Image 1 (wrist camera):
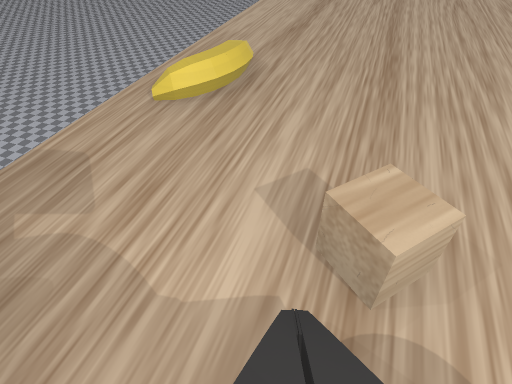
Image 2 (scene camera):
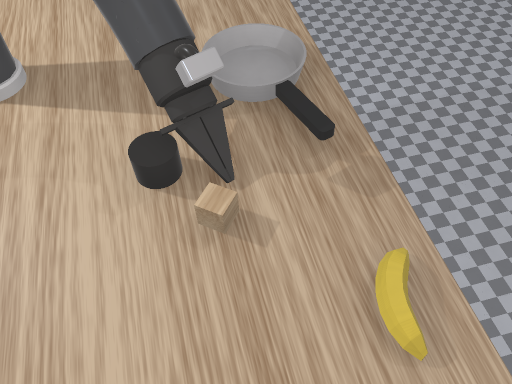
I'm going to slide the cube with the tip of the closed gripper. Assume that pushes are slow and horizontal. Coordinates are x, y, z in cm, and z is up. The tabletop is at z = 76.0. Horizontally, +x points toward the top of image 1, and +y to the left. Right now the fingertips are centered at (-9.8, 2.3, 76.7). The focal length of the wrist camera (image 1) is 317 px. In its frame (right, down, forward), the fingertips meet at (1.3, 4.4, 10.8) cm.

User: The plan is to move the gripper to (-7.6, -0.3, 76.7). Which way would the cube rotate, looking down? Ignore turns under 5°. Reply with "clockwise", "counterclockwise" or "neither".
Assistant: neither
